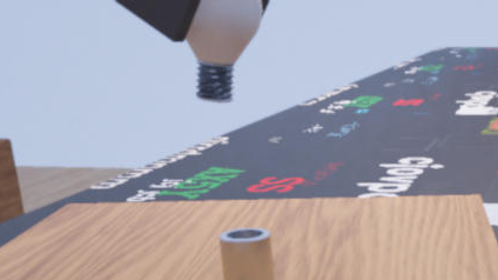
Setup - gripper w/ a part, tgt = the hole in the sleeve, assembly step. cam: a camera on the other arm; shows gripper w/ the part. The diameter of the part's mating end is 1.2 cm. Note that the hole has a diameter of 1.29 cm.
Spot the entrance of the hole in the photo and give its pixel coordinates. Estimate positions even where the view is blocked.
(244, 234)
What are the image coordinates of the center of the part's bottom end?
(214, 98)
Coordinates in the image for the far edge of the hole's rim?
(244, 229)
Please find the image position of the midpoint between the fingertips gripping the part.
(224, 19)
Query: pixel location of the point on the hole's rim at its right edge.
(263, 232)
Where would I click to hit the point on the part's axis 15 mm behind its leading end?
(216, 50)
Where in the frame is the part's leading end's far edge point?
(214, 95)
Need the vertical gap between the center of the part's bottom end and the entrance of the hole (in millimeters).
48.3
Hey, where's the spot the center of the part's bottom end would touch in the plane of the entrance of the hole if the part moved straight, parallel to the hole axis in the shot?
(229, 245)
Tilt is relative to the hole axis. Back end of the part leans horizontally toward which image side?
Right
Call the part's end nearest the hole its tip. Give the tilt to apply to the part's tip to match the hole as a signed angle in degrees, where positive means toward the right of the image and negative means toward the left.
+8°
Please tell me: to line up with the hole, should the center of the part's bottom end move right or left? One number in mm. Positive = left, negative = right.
-5.4
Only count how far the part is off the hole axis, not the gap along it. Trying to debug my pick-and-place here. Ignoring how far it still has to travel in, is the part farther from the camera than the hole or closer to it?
Closer
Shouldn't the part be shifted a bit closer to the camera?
No
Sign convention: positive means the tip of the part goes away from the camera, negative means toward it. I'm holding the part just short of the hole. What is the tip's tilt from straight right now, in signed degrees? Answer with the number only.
5
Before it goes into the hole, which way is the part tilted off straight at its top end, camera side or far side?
Camera side
